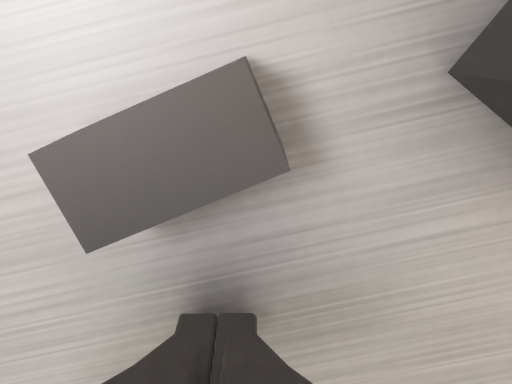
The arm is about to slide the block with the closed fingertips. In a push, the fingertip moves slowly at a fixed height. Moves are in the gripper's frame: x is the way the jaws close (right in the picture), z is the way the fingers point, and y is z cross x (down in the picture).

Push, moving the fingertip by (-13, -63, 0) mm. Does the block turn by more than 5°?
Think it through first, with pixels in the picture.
The push goes from (218, 337) to (155, 111).
In the picture, it goes mostly up.
The center of mass is at (170, 148). Projected to the push's height, it's at (175, 143).
The push's line passes left of the center of mass.
Pushing up, left of the center of mass, turns it clockwise.
Answer: Yes.

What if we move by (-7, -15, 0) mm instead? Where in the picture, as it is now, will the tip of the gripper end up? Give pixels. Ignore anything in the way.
(191, 289)
